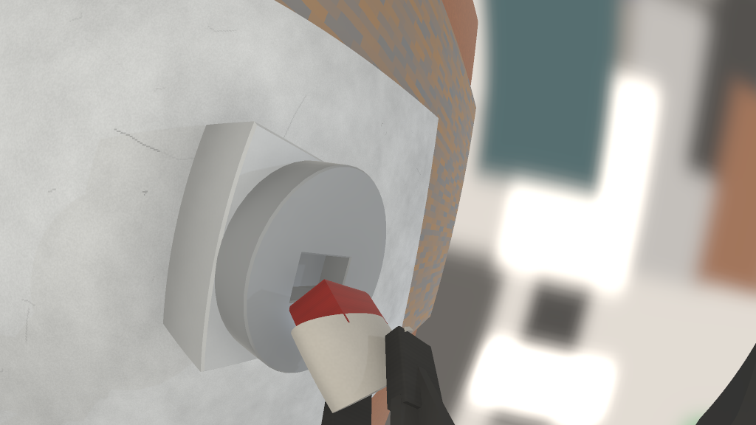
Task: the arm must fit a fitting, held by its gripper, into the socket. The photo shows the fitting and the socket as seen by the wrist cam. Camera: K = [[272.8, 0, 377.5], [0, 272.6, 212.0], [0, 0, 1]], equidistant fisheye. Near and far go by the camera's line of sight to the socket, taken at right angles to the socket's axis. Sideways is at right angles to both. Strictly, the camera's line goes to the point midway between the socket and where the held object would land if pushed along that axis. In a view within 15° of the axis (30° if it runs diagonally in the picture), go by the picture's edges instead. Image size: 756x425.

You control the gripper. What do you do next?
Tilt the fitting's back end 35° toward the top of the picture, pivoting on its leading end. Turn it 11° anticlockwise, as seen from its back end. Move the fitting 6.3 mm toward the top of the picture and 2.3 mm away from the viewer. Then guide it straight in.
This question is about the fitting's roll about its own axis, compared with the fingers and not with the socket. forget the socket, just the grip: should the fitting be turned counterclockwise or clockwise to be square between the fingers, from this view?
counterclockwise
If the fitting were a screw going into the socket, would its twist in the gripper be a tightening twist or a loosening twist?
It would be a tightening twist of 11 degrees.
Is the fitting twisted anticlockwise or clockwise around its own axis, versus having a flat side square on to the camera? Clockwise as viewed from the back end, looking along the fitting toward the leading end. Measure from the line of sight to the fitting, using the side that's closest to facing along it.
Anticlockwise
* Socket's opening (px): [324, 277]
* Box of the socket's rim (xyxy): [290, 253, 350, 301]
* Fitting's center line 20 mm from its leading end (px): [358, 345]
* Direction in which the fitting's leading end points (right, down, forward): [-0.52, -0.67, 0.53]
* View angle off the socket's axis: 57°
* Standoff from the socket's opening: 8.0 mm
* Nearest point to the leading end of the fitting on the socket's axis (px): [340, 284]
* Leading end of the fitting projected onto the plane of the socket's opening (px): [314, 291]
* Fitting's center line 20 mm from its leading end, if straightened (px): [379, 319]
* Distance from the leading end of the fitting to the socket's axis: 6.7 mm
